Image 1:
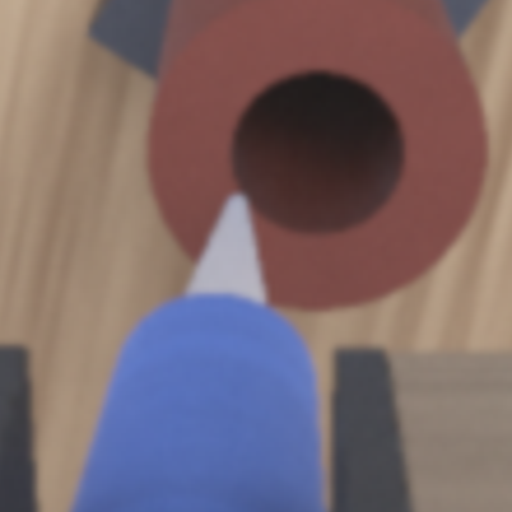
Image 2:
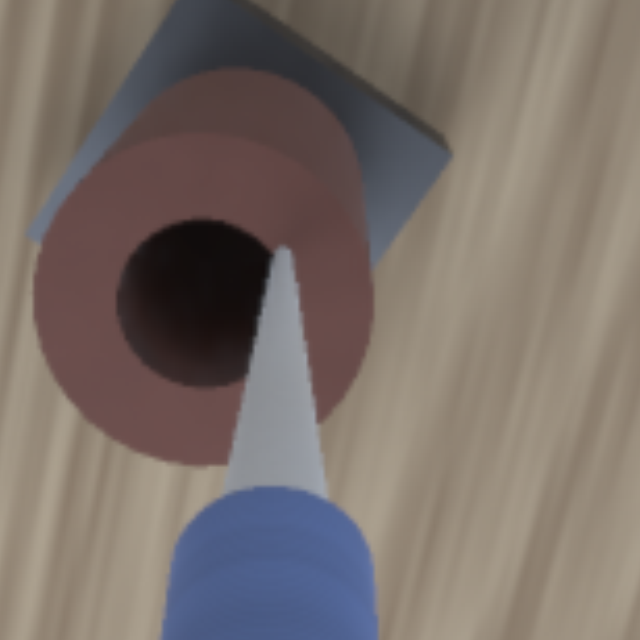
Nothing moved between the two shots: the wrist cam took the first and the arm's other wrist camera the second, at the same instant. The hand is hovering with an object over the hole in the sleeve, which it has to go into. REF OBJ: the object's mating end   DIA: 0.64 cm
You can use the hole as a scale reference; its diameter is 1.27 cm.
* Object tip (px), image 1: (237, 203)
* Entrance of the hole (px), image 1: (318, 154)
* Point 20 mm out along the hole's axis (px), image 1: (328, 258)
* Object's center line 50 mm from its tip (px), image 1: (210, 424)
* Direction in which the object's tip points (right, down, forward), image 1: [0.01, -0.14, 0.99]
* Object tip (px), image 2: (283, 255)
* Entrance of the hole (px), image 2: (203, 304)
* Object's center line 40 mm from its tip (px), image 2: (273, 527)
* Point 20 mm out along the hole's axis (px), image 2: (180, 378)
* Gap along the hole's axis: 0.2 mm
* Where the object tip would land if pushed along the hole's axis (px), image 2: (283, 254)
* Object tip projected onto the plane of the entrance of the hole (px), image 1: (237, 201)

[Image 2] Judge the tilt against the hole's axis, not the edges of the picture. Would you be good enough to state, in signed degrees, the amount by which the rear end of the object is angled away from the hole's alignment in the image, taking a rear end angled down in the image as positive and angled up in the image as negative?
+9°

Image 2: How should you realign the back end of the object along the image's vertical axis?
Tilt it up

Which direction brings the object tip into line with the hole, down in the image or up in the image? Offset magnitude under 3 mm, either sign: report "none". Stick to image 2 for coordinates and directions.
Down

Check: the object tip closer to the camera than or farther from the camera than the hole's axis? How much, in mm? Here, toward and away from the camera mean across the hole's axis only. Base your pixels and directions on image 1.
Farther, 3.5 mm

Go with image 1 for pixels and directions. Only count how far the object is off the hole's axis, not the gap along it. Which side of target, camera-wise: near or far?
Far.
